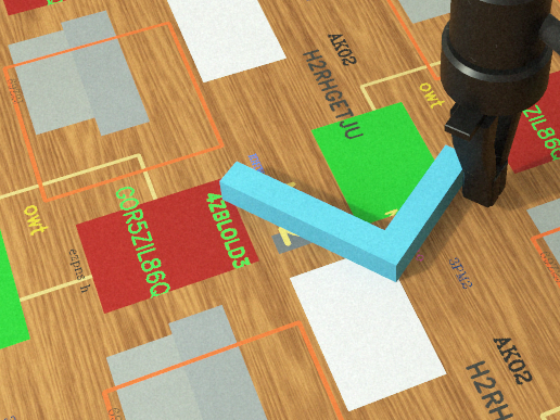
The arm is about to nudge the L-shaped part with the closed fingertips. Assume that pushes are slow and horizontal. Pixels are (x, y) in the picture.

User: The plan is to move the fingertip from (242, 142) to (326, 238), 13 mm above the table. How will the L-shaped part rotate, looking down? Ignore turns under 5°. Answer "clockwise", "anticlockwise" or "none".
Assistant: anticlockwise
